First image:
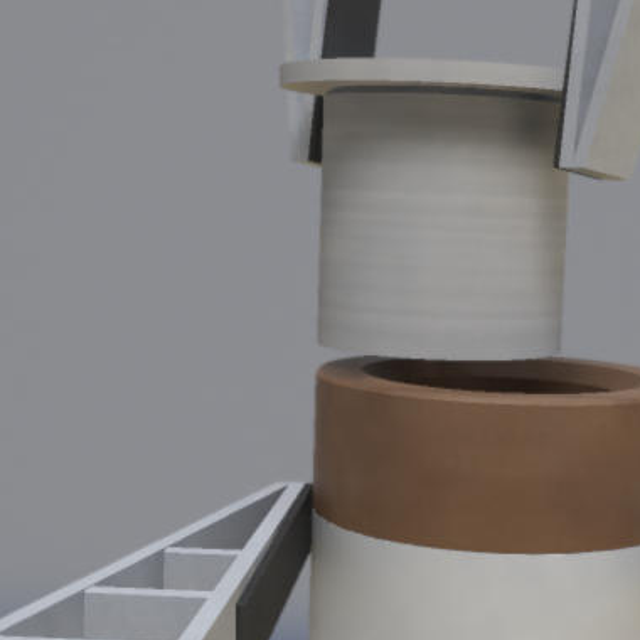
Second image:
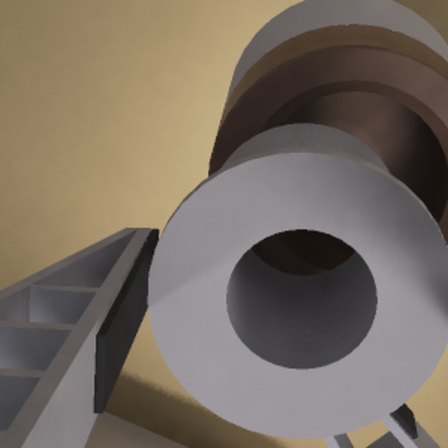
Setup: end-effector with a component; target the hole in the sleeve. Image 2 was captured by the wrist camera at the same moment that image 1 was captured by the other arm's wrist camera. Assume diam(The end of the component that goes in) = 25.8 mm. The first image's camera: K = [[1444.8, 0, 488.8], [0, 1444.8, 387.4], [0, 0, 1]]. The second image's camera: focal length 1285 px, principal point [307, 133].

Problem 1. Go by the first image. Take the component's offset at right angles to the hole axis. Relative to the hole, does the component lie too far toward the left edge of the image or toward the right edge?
It lies too far toward the left edge.
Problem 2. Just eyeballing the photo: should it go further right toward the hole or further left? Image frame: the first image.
It should go further right.
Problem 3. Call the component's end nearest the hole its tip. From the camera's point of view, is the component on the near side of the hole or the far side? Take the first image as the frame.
The far side.
